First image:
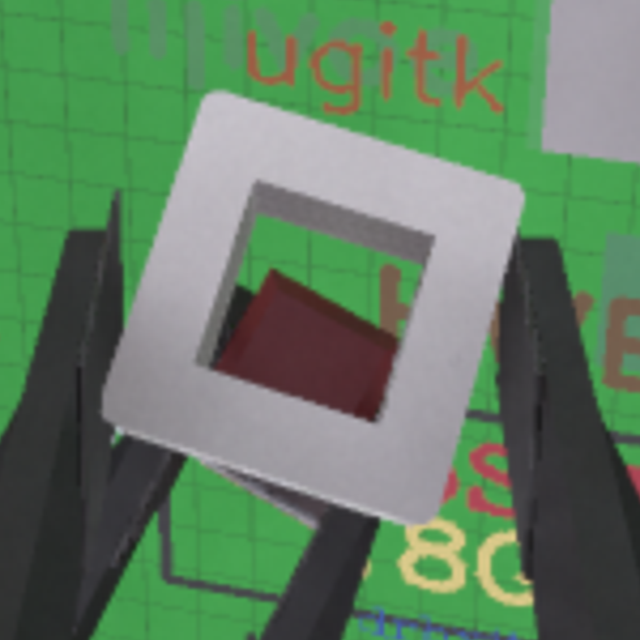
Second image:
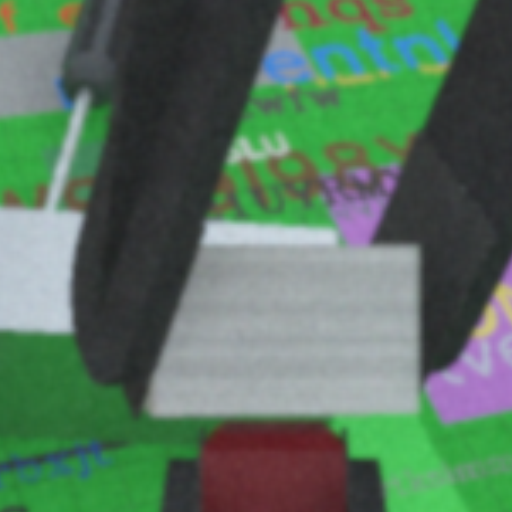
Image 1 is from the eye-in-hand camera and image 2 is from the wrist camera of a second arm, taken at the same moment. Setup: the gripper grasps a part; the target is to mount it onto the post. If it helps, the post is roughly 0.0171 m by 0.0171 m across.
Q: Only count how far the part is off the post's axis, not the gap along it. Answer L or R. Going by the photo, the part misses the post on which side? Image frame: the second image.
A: L
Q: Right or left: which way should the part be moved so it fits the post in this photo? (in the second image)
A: right
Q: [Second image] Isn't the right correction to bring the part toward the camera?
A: Yes
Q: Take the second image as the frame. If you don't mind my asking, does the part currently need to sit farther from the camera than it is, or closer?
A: closer
